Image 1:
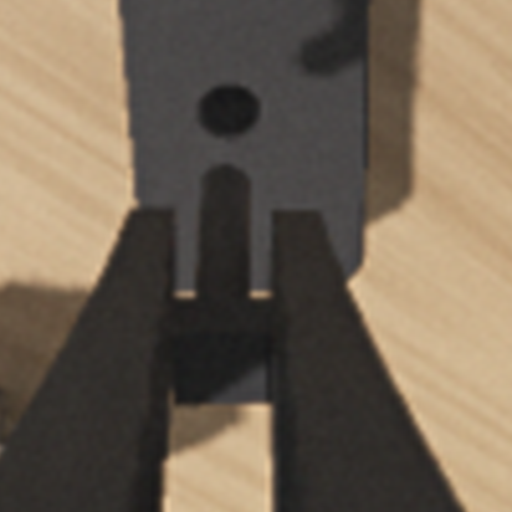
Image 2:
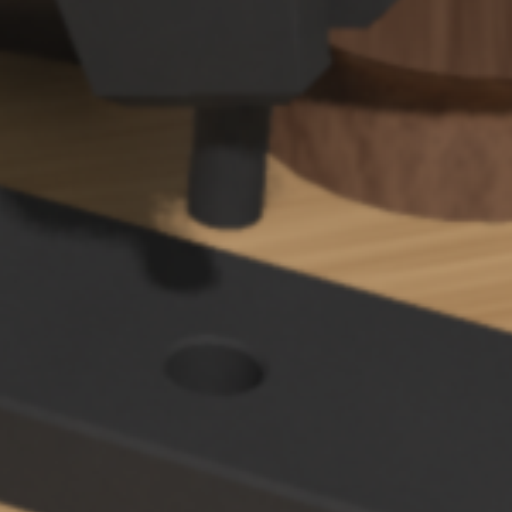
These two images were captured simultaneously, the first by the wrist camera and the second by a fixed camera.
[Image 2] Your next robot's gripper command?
It's lined up and straight, so push it straight in.

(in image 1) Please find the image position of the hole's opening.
[230, 111]

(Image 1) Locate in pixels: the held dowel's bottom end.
[225, 184]

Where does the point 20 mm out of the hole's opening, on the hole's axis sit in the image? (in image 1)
[229, 214]

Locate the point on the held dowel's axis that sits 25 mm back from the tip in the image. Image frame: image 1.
[221, 338]

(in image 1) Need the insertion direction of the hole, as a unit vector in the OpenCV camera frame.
[0.00, -0.49, 0.87]

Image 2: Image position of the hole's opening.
[214, 364]

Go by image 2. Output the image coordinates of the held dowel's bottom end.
[224, 210]

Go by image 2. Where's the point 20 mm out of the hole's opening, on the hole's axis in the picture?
[233, 149]

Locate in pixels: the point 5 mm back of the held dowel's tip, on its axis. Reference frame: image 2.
[229, 155]

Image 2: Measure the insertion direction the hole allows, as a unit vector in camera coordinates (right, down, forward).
[-0.03, 0.87, 0.50]

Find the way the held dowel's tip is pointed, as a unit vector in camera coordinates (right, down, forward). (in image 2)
[-0.03, 0.87, 0.50]

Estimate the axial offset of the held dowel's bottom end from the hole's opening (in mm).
14.7 mm

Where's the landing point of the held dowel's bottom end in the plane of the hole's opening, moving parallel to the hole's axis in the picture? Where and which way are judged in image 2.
[210, 367]

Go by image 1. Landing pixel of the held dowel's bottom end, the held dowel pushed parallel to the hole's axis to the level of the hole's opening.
[226, 111]
